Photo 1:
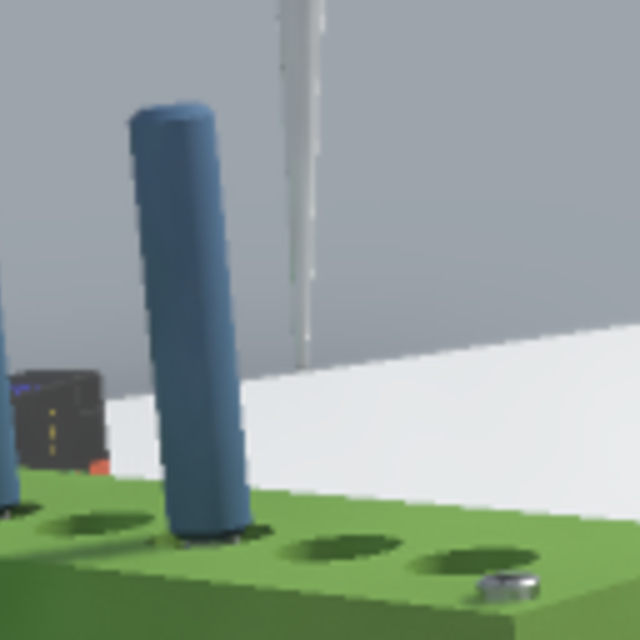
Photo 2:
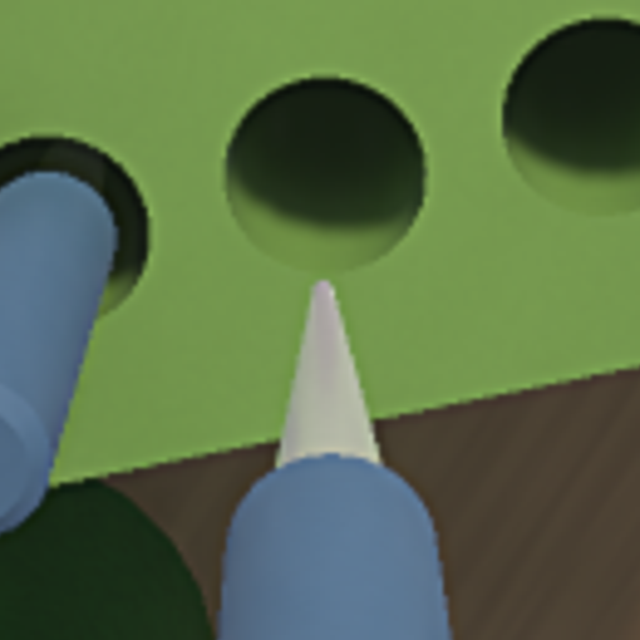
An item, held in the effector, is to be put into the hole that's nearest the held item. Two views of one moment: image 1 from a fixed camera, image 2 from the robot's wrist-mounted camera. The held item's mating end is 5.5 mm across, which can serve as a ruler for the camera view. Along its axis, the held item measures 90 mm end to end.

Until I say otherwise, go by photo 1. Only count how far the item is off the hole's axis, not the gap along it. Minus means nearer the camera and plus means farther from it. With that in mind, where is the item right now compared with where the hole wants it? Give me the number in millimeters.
-1.1 mm
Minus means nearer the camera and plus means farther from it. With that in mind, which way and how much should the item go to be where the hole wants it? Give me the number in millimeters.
+1.1 mm
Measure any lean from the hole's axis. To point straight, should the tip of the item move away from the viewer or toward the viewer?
away
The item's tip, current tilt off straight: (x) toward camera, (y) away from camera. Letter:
x
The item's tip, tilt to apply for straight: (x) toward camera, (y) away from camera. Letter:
y
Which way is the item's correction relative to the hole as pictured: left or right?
Right
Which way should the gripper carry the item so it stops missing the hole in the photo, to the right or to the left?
It should carry it to the right.
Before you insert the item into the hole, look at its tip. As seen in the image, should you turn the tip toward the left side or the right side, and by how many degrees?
The right side, 5 degrees
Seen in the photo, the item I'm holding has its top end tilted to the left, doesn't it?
No
